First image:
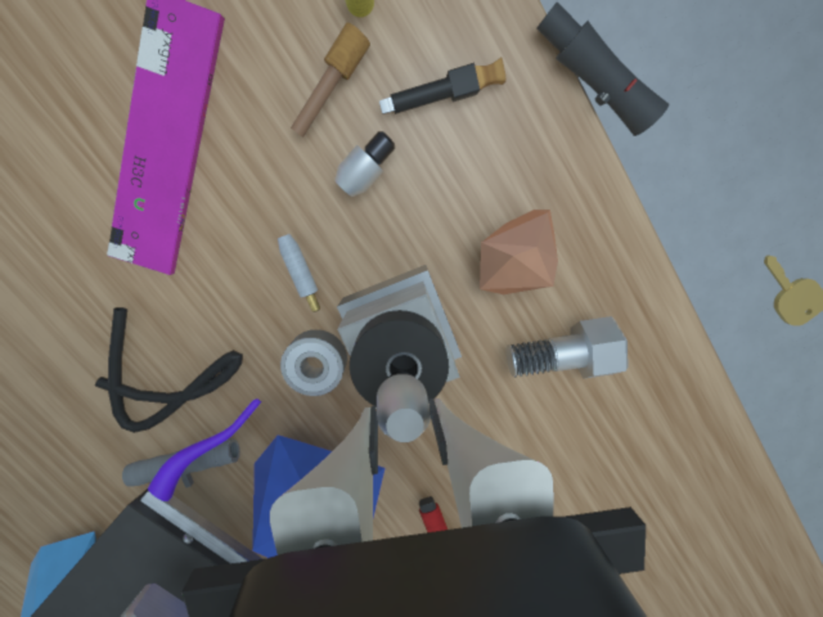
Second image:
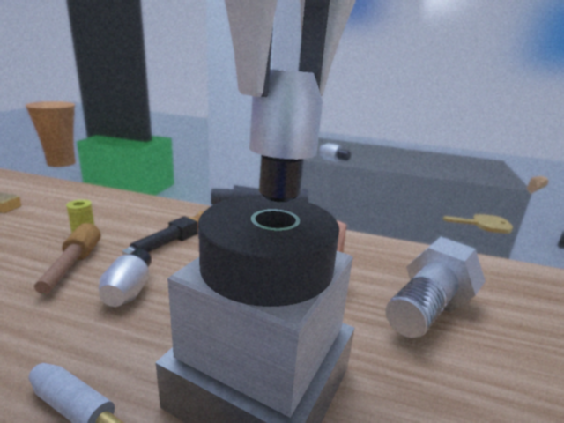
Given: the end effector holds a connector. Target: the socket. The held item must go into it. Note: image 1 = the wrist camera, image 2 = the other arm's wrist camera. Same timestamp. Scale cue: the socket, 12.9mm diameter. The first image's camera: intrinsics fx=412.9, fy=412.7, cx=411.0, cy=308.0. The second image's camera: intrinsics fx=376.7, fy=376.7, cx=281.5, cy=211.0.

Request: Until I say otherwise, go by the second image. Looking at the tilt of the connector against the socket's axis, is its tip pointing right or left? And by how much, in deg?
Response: 1.4° left

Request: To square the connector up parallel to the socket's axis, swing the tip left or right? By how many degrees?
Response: 1.4° right

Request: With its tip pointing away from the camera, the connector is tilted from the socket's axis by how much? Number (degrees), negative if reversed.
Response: -3.4

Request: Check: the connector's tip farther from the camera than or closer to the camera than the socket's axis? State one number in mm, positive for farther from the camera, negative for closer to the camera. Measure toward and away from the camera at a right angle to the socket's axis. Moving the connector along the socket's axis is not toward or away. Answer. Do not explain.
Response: -3

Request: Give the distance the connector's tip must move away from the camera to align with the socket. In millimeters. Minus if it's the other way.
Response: 3
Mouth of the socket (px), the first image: (403, 368)
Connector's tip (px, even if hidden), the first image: (400, 383)
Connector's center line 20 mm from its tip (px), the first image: (402, 404)
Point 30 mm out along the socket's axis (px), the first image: (403, 401)
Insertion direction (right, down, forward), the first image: [-0.02, -0.25, 0.97]
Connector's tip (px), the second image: (278, 197)
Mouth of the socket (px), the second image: (275, 219)
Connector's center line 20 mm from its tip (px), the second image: (284, 129)
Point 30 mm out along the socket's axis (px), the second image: (281, 123)
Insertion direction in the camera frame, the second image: [-0.06, 0.91, 0.41]
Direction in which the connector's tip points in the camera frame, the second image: [-0.09, 0.93, 0.35]
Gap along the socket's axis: 9 mm
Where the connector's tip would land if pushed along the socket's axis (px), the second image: (277, 223)
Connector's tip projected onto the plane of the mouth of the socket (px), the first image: (400, 374)
